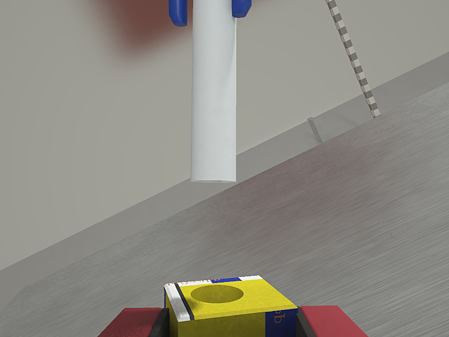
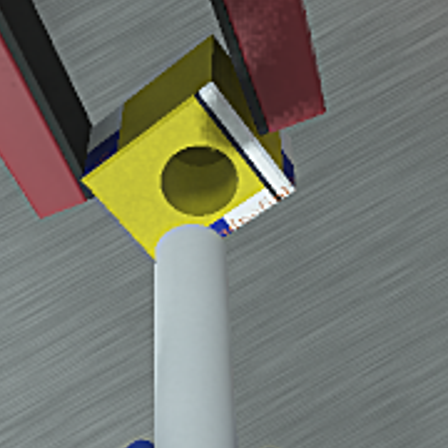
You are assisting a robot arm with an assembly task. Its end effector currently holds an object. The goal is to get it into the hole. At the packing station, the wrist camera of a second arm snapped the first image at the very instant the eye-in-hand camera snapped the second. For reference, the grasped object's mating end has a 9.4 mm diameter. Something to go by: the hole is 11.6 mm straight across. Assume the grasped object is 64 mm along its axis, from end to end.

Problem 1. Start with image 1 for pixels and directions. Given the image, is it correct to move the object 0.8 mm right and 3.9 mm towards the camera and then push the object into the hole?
No. That move goes the wrong way. Tilt the object's rear end 6.8 degrees towards the camera, pivoting on its tip. Shift the object 0.8 mm right and 3.9 mm away from the camera. Then push it straight in.

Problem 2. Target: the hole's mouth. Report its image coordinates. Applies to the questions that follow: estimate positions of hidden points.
[217, 293]

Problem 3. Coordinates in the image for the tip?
[213, 181]

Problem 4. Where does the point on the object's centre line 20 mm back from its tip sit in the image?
[214, 87]

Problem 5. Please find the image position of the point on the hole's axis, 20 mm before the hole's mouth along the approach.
[216, 202]

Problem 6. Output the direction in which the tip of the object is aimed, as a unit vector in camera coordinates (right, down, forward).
[-0.01, 1.00, -0.09]

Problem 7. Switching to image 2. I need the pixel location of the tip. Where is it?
[190, 253]

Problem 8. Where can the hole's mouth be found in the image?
[199, 181]

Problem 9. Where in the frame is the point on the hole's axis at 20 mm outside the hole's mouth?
[197, 258]

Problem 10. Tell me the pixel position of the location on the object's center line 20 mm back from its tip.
[193, 363]

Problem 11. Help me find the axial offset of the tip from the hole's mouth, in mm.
24.7

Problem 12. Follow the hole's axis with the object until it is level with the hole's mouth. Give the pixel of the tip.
[194, 157]

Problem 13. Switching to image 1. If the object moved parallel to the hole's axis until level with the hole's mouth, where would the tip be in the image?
[213, 299]

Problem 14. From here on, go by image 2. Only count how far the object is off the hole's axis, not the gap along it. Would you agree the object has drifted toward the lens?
Yes

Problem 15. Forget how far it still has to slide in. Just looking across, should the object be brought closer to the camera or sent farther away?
farther away
